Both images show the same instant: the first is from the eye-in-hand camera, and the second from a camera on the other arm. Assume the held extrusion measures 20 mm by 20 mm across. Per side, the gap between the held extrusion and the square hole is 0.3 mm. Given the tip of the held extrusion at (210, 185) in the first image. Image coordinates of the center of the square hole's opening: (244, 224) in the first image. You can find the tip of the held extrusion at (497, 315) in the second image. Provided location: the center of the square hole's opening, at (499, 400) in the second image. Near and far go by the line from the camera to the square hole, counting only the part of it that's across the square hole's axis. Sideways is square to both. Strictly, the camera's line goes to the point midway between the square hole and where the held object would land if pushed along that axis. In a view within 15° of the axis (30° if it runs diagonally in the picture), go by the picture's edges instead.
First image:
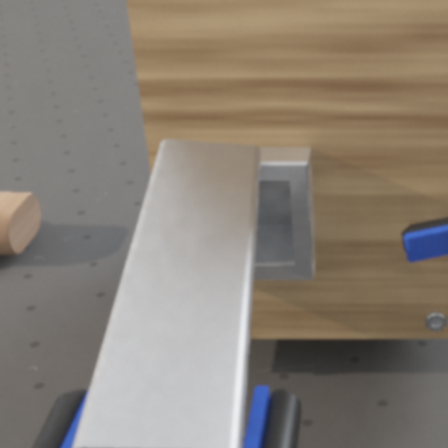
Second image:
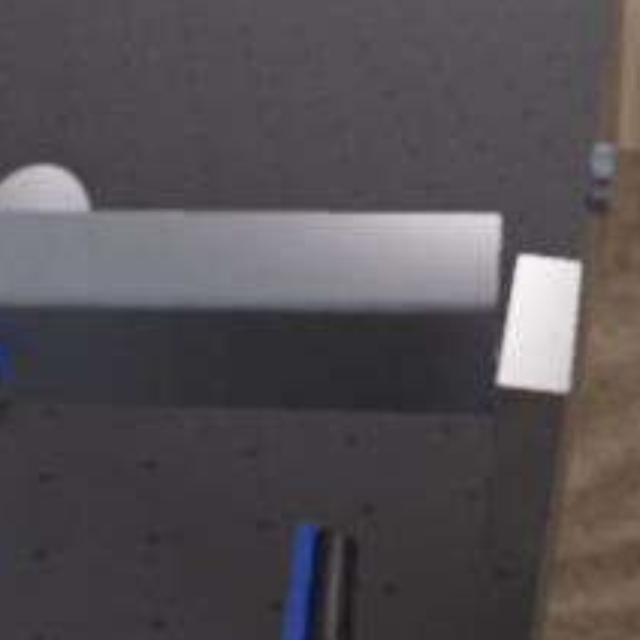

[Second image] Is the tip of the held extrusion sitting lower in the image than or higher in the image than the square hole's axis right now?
higher

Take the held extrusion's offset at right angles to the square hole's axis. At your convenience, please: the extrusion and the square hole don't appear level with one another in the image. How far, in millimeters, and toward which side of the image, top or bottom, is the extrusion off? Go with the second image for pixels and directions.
Toward the top, 11.4 mm

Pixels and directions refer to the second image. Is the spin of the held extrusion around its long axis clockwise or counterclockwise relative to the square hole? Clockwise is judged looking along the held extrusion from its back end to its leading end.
clockwise

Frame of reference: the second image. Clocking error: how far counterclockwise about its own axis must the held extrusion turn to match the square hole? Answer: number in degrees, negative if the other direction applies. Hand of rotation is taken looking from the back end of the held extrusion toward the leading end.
6.8

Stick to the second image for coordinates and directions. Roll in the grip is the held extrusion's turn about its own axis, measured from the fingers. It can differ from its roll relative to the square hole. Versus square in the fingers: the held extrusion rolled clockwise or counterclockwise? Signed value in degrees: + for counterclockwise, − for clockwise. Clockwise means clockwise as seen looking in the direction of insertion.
-7.0

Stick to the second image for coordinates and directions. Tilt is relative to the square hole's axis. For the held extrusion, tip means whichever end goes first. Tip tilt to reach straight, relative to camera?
1.7° toward the camera.

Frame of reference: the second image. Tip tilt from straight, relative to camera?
1.7° away from the camera.

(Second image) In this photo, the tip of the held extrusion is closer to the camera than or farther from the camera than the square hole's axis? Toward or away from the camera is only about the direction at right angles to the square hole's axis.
closer

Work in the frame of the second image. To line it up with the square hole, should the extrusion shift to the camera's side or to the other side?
the other side

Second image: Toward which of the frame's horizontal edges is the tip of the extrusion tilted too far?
Toward the top edge

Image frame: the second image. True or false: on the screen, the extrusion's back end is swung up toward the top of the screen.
False
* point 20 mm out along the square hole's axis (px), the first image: (230, 271)
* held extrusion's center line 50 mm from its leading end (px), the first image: (185, 335)
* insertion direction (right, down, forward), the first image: [0.00, -0.49, 0.87]
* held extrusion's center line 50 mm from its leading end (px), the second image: (137, 308)
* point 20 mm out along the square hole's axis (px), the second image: (354, 381)
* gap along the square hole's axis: 1.5 mm
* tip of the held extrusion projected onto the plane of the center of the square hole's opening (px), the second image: (509, 316)
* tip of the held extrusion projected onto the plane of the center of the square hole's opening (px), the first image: (211, 182)
